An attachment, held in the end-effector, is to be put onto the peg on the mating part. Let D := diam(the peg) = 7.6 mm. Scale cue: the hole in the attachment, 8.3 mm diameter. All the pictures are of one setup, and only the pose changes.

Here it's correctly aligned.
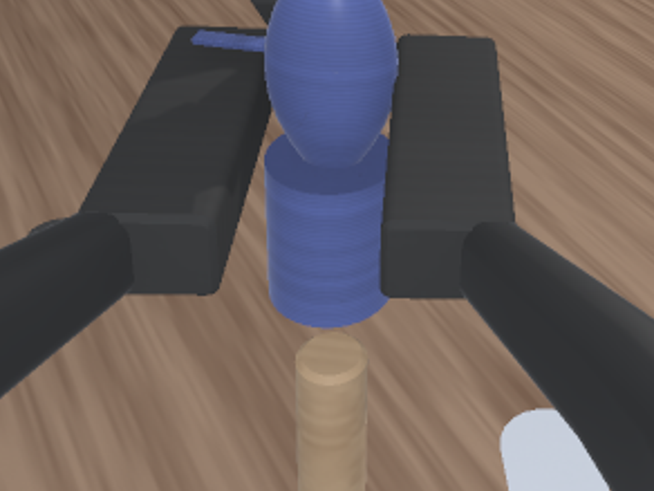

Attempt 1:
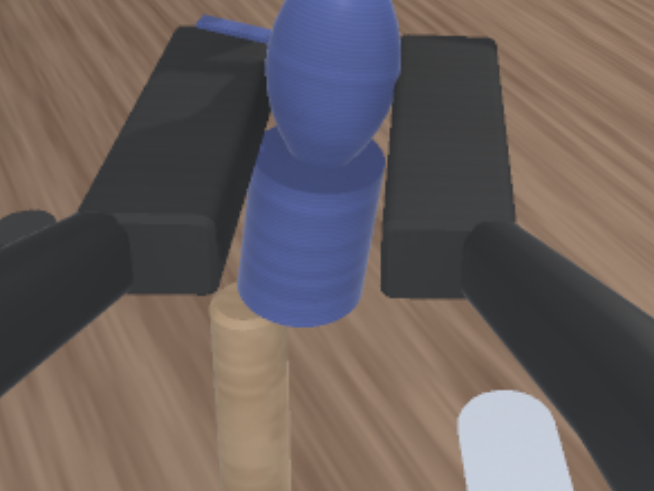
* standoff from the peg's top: 1.5 mm

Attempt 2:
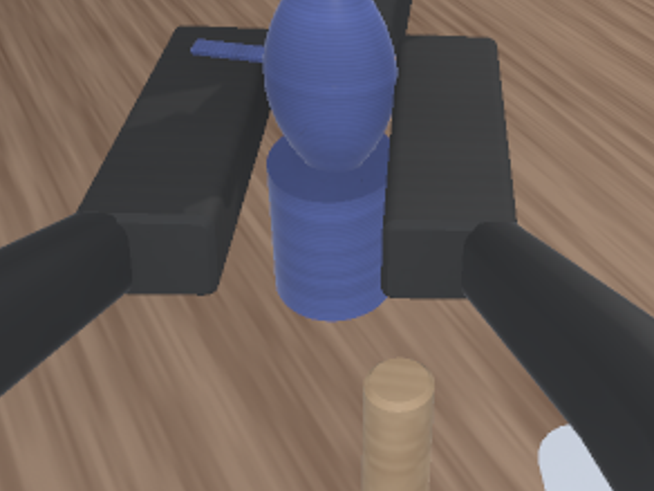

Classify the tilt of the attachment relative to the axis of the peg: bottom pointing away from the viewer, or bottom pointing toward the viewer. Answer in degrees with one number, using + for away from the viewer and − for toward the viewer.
+5.9

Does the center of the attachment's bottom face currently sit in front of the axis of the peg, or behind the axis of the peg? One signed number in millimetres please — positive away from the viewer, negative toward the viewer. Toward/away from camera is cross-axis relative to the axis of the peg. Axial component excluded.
+3.6
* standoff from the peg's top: 11.0 mm
